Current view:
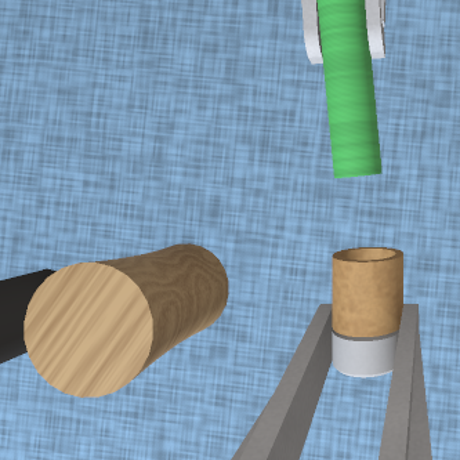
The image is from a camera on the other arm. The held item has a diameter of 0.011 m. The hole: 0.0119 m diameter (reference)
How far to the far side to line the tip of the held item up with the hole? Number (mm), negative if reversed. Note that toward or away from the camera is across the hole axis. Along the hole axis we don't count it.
-7.4
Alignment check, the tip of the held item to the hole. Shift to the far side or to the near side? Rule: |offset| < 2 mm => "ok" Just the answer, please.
Near side
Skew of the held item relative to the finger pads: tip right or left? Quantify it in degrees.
0°
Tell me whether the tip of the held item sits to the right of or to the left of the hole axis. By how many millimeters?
Left, 2.1 mm
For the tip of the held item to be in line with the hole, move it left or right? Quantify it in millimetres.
Right, 2.1 mm
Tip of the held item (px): [358, 175]
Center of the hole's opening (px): [368, 254]
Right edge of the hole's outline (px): [395, 253]
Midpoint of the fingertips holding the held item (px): [347, 57]
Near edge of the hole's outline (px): [368, 260]
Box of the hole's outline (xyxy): [340, 248, 395, 260]
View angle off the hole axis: 78°
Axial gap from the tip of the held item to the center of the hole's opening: 16.7 mm
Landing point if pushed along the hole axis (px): [358, 247]
